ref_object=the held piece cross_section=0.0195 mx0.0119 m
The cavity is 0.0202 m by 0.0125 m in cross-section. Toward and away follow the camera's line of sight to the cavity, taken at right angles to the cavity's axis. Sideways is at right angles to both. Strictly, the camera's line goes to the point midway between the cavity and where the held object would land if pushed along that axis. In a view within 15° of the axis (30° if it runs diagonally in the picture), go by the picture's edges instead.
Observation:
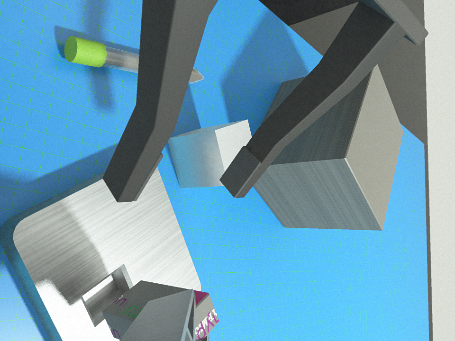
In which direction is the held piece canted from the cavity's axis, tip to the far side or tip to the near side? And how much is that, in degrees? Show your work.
If it were straight, the held piece would be seen about 38° from end-on
It's seen about 37° from end-on
Its back end leans 38 - 37 = 1° to the near side, so its tip points to the far side
=> Far side, 1°
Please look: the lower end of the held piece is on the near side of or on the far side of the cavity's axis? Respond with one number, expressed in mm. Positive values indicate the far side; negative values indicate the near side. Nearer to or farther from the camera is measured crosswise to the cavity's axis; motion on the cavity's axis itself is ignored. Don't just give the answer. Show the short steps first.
Tip at (127, 307), cavity at (109, 294)
Gap along the axis ≈ 17.5 mm
Pushed straight in, it lands at (101, 301)
Its miss has a component of 5.6 px to the near side
Scale that way ≈ 1.99 px/mm
Offset = 5.6 / 1.99 = 2.8 mm
=> -2.8
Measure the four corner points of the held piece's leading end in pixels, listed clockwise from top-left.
(102, 311), (139, 281), (149, 304), (113, 335)
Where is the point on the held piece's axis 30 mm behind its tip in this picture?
(179, 321)
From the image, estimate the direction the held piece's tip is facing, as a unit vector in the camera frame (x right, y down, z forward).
[-0.76, 0.07, 0.64]
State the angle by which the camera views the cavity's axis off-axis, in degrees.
35°
